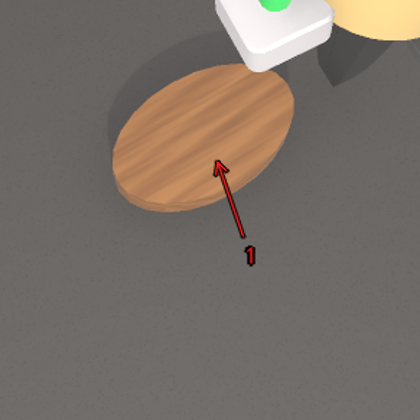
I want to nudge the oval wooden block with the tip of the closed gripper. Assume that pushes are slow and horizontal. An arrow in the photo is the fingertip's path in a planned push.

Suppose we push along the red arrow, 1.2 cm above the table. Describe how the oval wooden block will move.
It slides along with almost no turn.
